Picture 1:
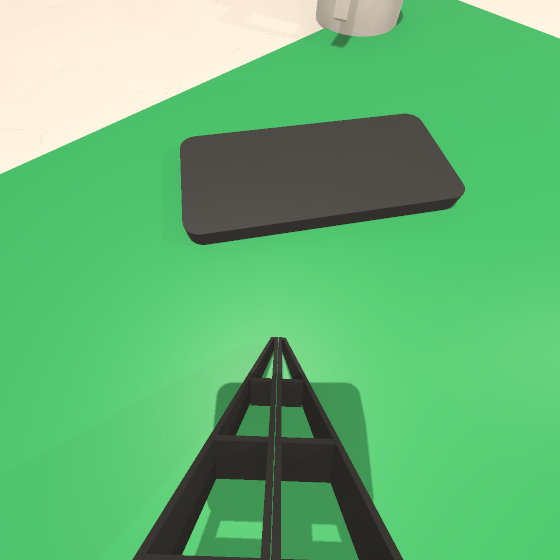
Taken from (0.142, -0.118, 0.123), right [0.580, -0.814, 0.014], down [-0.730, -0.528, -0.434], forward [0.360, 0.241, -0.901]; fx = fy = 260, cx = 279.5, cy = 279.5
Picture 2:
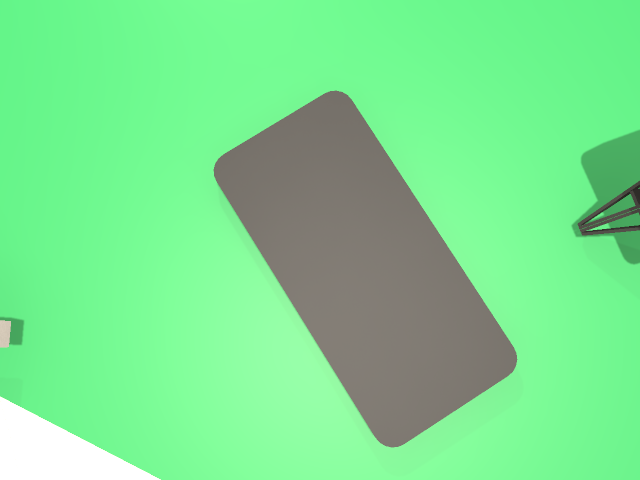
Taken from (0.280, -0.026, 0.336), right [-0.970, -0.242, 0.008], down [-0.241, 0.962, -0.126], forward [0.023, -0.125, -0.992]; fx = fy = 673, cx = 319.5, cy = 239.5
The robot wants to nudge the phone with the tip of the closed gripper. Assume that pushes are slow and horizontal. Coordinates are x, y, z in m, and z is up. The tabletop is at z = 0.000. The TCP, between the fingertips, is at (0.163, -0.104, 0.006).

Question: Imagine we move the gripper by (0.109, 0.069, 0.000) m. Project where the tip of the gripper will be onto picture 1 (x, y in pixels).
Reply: (288, 147)

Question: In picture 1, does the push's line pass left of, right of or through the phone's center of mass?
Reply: Left of it

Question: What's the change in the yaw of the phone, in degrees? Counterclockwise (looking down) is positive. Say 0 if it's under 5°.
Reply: -30

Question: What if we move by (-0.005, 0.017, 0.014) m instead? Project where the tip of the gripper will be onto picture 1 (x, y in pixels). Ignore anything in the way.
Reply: (236, 322)

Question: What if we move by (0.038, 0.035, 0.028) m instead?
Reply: (263, 211)

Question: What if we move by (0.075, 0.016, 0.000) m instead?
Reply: (332, 218)
